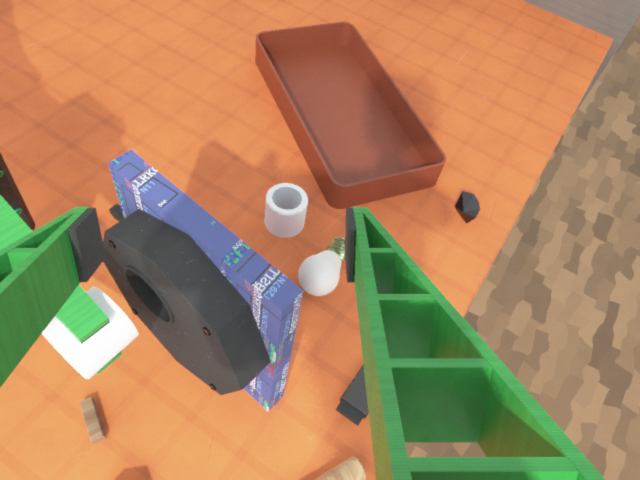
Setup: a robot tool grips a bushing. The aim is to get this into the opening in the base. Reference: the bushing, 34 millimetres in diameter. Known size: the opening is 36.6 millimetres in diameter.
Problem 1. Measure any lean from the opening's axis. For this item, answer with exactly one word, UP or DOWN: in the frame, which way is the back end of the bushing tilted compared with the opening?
DOWN
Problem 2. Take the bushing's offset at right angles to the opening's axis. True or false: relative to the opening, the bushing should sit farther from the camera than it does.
True
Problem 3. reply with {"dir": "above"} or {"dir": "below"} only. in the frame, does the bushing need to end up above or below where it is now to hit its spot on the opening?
{"dir": "below"}
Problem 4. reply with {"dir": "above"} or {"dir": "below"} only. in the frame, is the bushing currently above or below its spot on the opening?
{"dir": "above"}
